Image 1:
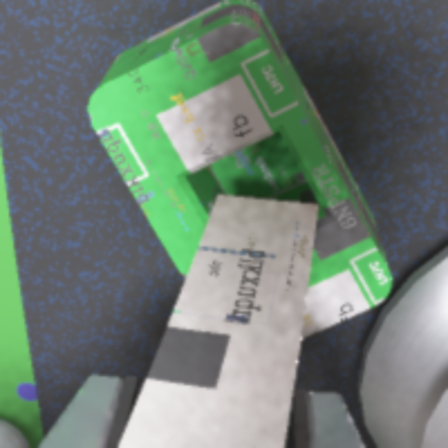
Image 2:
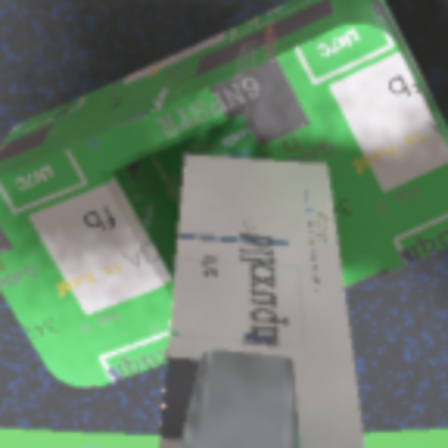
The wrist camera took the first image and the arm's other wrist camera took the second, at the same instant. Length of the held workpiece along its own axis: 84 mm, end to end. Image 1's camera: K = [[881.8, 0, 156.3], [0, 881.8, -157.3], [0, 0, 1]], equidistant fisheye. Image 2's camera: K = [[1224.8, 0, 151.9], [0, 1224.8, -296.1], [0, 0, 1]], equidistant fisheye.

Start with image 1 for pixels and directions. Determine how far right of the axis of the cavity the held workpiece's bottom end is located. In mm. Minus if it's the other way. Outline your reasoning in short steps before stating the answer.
Tip at [264, 241], cavity at [255, 199]
Gap along the axis ≈ 7.3 mm
Pushed straight in, it lands at [264, 226]
Its miss has a component of 8.5 px right
Scale that way ≈ 4.59 px/mm
Offset = 8.5 / 4.59 = 1.9 mm
=> 1.9
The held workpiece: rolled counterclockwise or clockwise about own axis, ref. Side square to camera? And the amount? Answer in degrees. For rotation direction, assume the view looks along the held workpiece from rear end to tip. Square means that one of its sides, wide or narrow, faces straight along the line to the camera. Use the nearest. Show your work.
Across its tip, its midline runs from [219, 236] to [309, 245]
Square to the camera, that would run from [219, 231] to [308, 249]
So it's rolled about 6° counterclockwise
=> counterclockwise, 6°
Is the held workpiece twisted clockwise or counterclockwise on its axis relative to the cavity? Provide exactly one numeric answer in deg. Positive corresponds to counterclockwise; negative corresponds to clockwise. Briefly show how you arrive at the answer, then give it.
Across its tip, its midline runs from [219, 236] to [309, 245]
Matched to the cavity, that would run from [224, 256] to [305, 224]
So it's rolled about 32° clockwise
=> -32
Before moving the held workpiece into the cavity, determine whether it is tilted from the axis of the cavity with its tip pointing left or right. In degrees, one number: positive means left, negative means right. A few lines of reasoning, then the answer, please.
Tip at [264, 241]
50 mm back along its center line: [228, 382]
If it were straight, that would be at [263, 372]
The difference has a component of 34.7 px left
At about 6.23 px/mm, that's 34.7 / 6.23 = 5.6 mm
Its rear end leans asin(5.6 / 50) = 6° that way, so its tip points right
=> -6
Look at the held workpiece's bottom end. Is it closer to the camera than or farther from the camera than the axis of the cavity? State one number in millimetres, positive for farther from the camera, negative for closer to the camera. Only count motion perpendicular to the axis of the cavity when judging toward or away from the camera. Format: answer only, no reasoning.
6.7
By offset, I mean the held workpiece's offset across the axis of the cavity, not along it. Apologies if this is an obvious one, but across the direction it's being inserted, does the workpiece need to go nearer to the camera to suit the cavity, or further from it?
nearer
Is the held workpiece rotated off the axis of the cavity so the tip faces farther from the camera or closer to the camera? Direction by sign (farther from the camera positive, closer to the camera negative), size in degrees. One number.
-3
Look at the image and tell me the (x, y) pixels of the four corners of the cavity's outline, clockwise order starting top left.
[184, 178], [279, 133], [326, 218], [233, 261]
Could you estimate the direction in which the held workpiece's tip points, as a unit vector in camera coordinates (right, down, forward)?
[0.22, -0.06, 0.97]
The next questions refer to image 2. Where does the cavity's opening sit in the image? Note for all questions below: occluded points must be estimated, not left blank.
[208, 206]
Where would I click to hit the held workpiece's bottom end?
[249, 216]
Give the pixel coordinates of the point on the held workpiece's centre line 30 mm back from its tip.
[250, 331]
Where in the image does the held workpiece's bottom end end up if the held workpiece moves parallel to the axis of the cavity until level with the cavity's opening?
[251, 197]
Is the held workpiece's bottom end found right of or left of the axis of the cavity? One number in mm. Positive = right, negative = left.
6.5
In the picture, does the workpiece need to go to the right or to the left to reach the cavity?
It needs to go to the left.
